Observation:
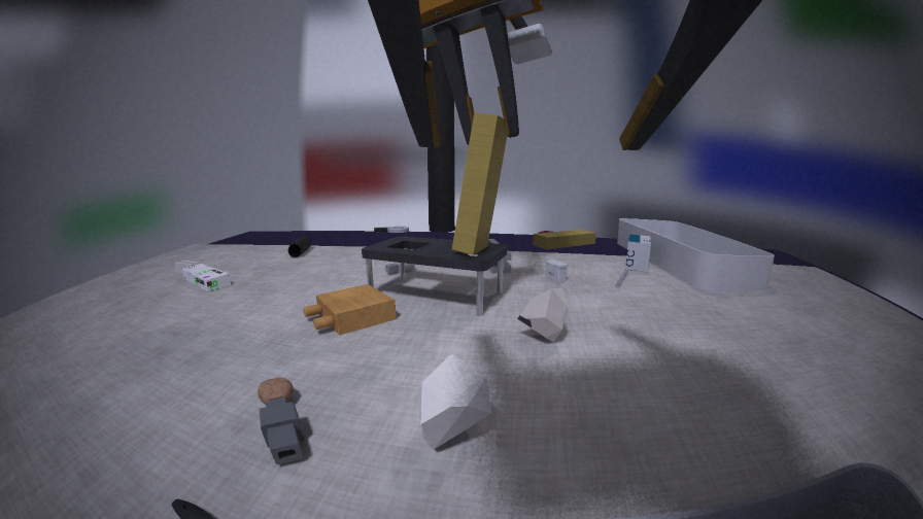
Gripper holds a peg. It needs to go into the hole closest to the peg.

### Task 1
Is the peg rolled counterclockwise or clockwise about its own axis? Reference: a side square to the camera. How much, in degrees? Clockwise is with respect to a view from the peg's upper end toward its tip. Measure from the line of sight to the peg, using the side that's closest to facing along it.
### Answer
clockwise, 19°
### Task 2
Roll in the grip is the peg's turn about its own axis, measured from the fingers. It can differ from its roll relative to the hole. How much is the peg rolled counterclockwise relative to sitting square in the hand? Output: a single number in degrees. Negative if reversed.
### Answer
-1
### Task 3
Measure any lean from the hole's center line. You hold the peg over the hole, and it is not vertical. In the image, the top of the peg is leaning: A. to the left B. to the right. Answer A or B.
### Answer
B
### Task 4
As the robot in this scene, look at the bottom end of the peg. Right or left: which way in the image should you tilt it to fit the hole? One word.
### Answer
right
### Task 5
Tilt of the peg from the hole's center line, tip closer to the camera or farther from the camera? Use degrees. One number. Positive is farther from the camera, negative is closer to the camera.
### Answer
+3
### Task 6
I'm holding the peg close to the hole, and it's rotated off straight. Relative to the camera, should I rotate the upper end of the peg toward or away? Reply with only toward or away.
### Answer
away
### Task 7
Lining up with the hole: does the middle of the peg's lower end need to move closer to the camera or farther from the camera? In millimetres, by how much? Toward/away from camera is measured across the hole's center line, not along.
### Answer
Unclear from this view: probably between 1.0 mm closer and 14.0 mm farther. A closer look or another angle would help.
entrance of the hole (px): [472, 250]
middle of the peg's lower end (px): [470, 248]
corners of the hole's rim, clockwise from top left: [453, 254], [469, 245], [490, 247], [476, 256]
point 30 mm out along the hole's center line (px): [473, 211]
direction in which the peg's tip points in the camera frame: [-0.16, 0.93, 0.32]
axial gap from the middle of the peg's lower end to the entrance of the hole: 3.3 mm
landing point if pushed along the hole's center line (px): [470, 252]
